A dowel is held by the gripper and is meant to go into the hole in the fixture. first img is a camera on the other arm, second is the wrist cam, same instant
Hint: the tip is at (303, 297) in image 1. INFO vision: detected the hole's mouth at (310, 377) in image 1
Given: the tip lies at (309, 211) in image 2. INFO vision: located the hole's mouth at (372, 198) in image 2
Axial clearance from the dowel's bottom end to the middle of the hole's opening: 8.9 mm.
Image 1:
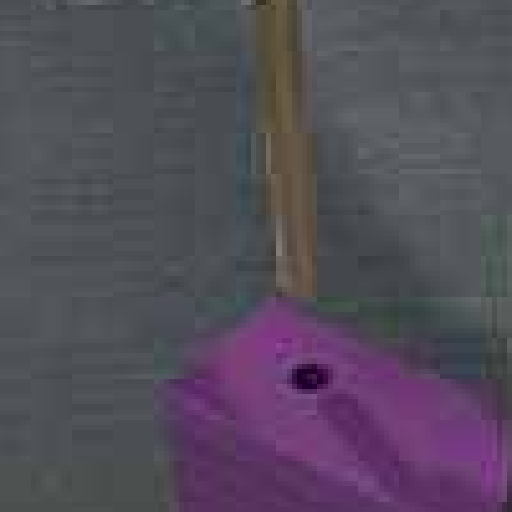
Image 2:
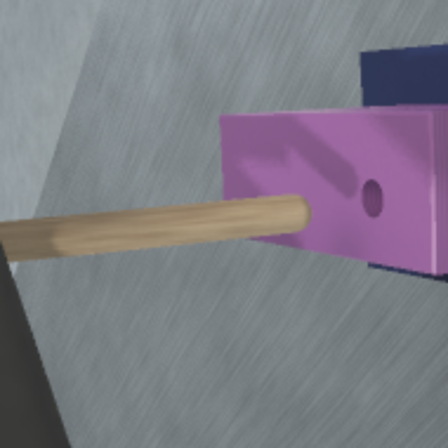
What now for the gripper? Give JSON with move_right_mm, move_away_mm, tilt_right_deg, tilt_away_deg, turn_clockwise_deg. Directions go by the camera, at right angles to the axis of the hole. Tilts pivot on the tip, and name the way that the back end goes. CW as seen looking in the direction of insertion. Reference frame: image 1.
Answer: {"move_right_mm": -0.1, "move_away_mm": -0.9, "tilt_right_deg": 0, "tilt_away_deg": 0, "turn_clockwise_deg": 0}
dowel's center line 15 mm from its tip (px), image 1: (290, 166)
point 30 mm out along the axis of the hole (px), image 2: (129, 221)
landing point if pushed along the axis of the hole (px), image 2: (375, 205)
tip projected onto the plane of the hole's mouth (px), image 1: (310, 371)
